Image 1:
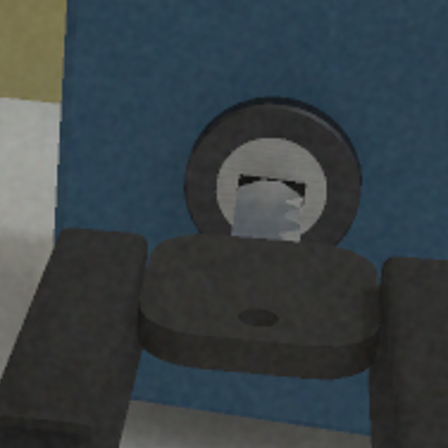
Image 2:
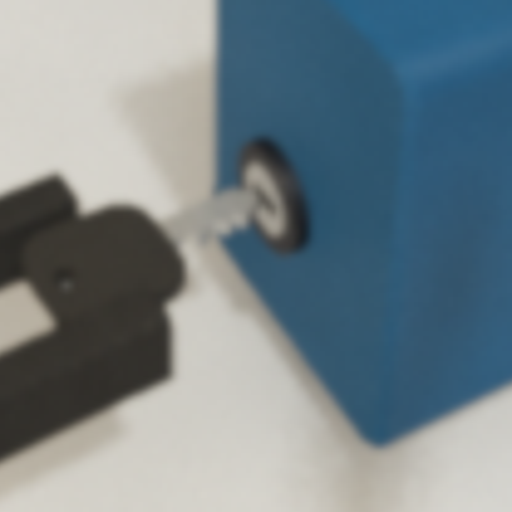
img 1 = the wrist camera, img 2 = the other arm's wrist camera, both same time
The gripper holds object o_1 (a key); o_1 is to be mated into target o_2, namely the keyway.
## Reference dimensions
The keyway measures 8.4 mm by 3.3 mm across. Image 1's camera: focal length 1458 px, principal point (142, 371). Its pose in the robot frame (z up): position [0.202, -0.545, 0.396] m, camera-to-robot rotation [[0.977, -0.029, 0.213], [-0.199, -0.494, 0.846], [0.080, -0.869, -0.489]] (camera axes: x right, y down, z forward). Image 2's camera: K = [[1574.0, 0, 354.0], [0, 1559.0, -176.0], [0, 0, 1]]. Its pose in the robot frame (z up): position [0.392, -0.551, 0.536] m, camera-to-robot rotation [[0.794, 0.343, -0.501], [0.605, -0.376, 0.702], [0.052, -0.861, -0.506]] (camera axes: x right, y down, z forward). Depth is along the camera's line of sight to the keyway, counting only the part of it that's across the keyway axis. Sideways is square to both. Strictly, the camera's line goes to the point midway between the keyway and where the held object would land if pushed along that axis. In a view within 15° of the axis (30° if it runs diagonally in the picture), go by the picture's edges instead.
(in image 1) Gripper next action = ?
Swing the key's back end 3 degrees to the left, pivoting on its tip. Move the key 0.6 mm away from the viewer. Then slide it straight in.
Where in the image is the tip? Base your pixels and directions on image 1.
(270, 191)
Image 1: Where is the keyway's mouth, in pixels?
(271, 190)
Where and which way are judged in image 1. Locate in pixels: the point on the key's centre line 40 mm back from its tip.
(256, 341)
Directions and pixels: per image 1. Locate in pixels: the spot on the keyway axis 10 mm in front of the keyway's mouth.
(264, 221)
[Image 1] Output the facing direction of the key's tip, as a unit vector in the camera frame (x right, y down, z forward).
[0.11, -0.48, 0.87]
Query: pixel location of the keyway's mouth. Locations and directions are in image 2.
(264, 199)
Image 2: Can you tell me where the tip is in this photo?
(256, 200)
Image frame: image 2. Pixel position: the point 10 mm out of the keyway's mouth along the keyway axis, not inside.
(216, 218)
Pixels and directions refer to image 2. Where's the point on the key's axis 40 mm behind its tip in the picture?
(57, 287)
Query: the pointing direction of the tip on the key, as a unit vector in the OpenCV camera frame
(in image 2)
[0.82, -0.25, 0.51]
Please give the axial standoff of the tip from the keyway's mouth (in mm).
1.8 mm
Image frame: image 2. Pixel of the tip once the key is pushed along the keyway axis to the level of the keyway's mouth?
(264, 196)
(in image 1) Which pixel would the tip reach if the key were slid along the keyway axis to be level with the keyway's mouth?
(271, 185)
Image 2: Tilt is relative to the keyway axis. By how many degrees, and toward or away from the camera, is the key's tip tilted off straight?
2 degrees, away from the camera.
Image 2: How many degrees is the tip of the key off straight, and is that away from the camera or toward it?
2°, away from the camera
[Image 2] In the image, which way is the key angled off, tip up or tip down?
Tip up
